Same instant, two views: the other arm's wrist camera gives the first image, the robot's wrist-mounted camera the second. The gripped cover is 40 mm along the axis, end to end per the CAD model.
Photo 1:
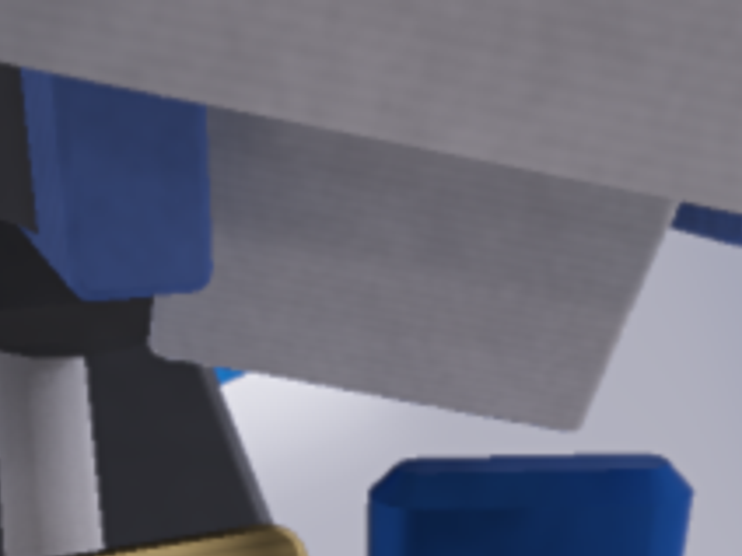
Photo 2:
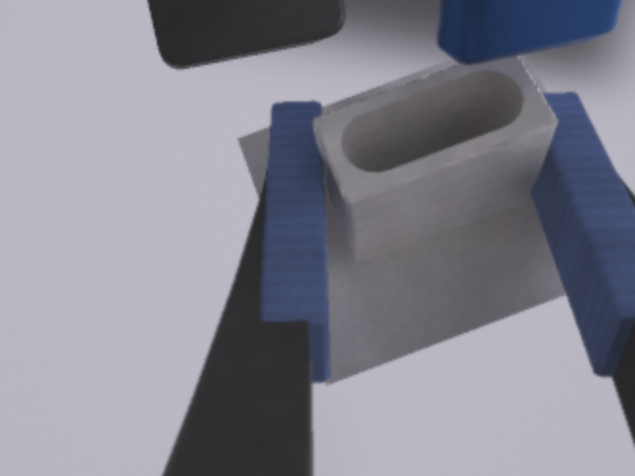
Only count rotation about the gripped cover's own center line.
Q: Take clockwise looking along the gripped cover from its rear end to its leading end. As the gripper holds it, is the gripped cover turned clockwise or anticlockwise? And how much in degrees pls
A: 18° clockwise

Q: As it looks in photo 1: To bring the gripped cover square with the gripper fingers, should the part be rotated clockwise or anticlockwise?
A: Anticlockwise

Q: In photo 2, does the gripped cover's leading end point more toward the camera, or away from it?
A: Toward
